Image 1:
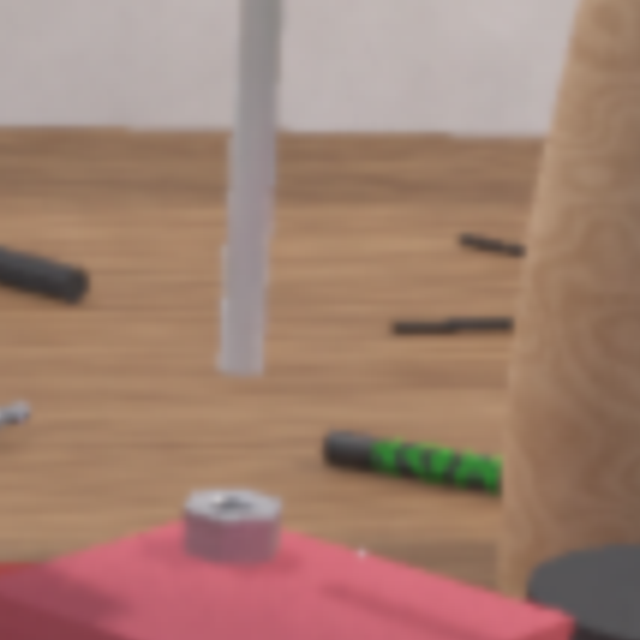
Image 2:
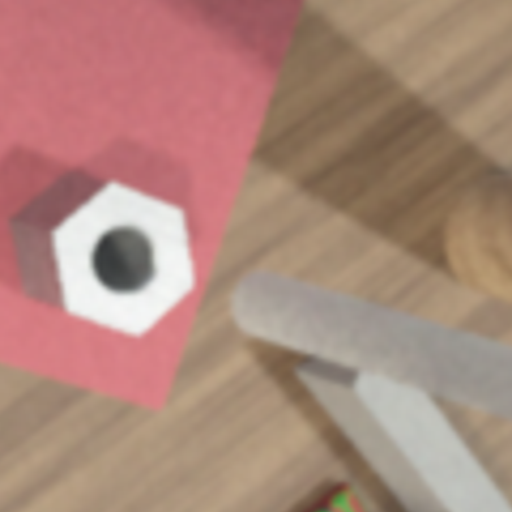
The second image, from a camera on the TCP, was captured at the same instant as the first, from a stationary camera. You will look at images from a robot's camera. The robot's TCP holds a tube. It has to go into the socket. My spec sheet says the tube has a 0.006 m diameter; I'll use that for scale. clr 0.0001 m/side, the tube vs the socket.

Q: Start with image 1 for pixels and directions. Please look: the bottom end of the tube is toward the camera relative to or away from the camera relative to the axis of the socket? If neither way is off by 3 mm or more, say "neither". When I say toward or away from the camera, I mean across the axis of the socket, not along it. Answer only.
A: neither
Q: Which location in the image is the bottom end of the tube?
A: [240, 369]
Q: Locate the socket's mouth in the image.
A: [233, 504]
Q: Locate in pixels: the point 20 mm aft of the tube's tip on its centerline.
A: [248, 228]
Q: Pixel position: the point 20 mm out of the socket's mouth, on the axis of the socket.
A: [240, 366]
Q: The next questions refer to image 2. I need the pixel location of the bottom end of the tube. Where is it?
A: [261, 303]
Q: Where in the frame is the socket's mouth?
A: [125, 260]
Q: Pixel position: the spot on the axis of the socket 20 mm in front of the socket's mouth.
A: [264, 304]
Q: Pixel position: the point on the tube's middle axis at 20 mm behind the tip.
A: [412, 351]
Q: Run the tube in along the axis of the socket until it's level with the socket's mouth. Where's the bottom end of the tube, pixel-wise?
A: [125, 260]
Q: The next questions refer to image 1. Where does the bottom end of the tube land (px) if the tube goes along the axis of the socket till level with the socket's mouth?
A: [233, 504]
